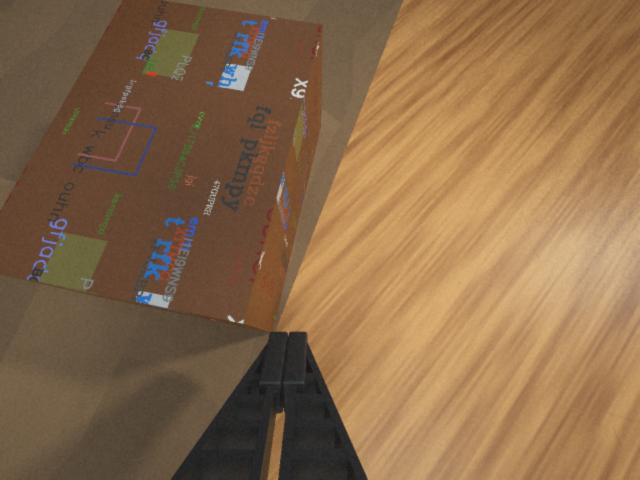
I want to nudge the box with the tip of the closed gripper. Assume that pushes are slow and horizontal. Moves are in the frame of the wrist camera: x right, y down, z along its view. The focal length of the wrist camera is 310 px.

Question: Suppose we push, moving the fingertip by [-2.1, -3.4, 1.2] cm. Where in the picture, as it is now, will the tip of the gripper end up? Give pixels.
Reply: [239, 249]

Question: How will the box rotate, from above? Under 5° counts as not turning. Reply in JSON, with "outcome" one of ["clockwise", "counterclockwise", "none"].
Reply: {"outcome": "clockwise"}

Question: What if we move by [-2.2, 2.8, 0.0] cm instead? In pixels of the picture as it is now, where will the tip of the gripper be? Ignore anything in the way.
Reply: [229, 421]
